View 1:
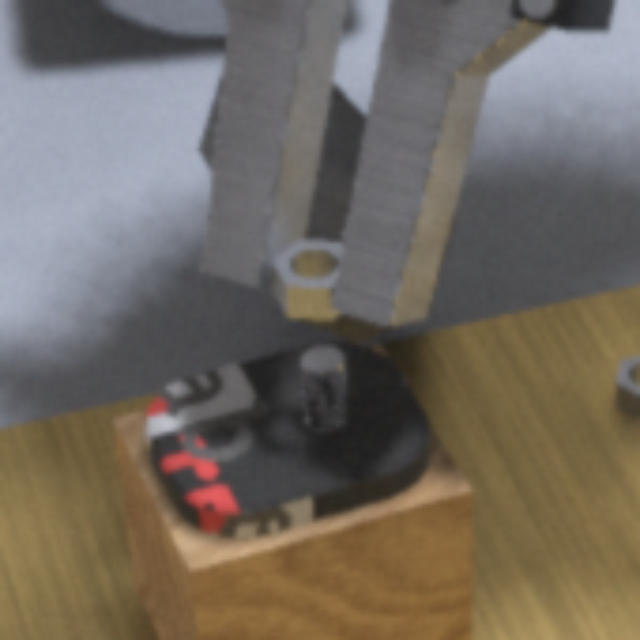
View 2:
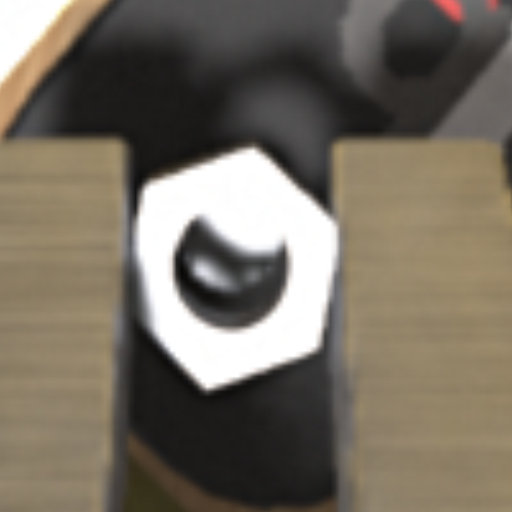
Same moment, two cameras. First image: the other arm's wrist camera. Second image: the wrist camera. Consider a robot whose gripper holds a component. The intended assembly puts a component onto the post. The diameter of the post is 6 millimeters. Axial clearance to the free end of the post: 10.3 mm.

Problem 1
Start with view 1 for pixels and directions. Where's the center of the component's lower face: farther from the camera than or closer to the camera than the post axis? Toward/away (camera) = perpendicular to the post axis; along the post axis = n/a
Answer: closer
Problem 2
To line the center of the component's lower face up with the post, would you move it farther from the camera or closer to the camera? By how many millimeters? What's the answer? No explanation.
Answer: farther, 0.7 mm
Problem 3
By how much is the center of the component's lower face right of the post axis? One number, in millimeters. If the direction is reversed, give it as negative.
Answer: -0.4
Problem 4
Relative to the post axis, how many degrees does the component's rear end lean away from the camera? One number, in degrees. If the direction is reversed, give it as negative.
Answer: 0
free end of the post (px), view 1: (322, 359)
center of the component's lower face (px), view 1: (315, 297)
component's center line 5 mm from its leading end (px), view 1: (314, 264)
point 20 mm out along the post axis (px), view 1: (315, 229)
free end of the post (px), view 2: (231, 234)
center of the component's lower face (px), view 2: (231, 249)
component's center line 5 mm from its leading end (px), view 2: (231, 266)
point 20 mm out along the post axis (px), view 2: (231, 302)
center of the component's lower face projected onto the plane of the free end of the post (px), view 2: (231, 218)
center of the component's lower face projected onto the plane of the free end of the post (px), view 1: (319, 362)
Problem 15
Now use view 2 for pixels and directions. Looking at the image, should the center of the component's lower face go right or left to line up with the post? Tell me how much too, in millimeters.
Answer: 0.0 mm
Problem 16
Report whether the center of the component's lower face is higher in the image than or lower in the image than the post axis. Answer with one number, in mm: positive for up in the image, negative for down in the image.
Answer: 0.8
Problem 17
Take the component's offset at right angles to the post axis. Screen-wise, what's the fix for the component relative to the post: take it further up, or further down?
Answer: Take it further down on the screen.
